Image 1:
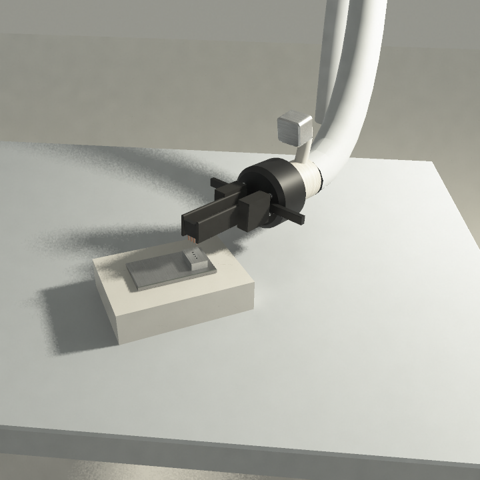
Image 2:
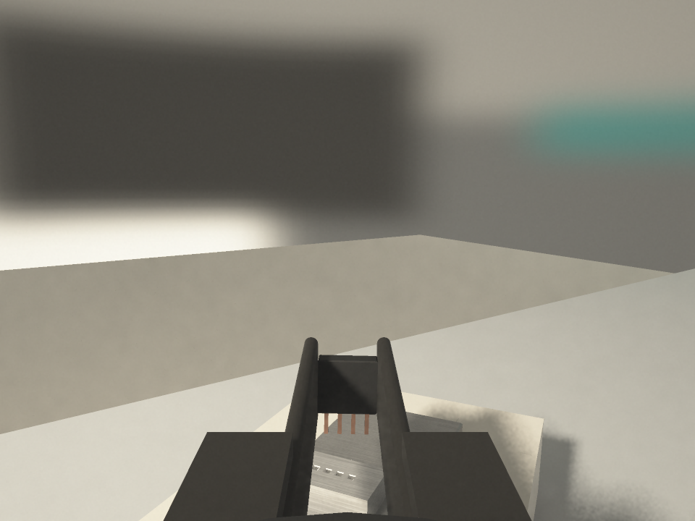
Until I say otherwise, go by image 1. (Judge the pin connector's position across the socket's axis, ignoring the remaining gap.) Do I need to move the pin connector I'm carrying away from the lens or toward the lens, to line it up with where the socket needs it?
I need to move it toward the lens.

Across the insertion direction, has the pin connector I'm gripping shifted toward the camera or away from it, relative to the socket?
It has shifted away from the camera.

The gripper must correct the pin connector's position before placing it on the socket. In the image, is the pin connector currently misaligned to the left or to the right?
To the left

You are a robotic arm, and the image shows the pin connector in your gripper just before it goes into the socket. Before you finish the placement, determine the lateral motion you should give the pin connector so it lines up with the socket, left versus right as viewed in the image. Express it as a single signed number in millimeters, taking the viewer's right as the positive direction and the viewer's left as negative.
+1.2 mm

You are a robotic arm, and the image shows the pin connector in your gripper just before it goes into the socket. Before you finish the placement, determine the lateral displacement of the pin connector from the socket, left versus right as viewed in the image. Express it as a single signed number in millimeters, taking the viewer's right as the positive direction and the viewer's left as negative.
-1.2 mm

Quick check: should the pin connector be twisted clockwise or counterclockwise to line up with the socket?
clockwise

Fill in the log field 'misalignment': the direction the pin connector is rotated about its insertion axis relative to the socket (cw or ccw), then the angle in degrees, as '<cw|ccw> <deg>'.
ccw 24

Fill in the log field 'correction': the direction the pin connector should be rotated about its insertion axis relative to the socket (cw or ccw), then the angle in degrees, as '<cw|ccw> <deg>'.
cw 24
